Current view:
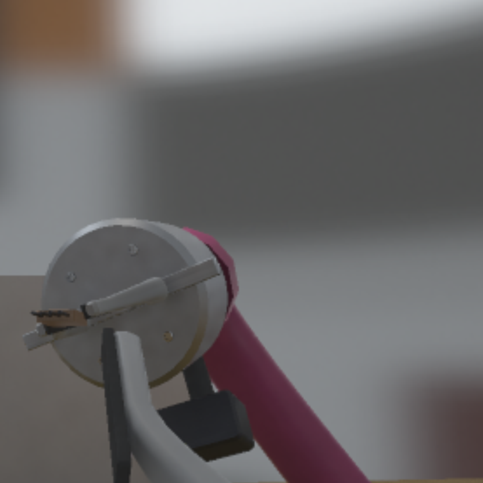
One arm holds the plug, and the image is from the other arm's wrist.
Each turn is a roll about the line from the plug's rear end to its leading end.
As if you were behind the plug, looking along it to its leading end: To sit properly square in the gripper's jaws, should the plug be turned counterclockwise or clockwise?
Clockwise
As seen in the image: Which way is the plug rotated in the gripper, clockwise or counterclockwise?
Clockwise
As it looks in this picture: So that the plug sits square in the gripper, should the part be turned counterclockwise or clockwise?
Counterclockwise
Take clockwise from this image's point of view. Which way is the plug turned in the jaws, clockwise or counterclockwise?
Clockwise
